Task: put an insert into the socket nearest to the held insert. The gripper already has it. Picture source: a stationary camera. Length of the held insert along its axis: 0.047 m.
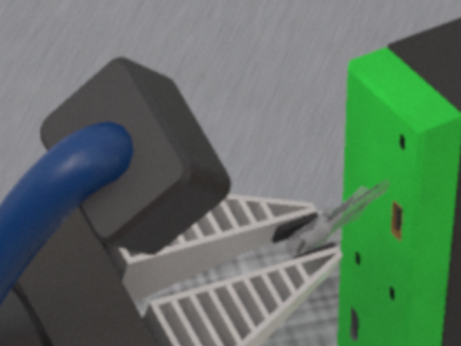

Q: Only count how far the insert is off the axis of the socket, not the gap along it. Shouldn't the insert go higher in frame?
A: Yes
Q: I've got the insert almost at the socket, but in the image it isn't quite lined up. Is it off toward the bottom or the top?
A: bottom
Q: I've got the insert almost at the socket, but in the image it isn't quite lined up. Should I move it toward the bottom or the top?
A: top
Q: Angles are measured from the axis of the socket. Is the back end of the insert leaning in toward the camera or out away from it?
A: toward
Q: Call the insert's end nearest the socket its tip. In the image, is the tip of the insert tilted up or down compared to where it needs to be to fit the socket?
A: up
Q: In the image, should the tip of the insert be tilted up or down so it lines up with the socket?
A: down
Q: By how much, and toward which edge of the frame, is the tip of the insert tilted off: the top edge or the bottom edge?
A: 9° toward the top edge
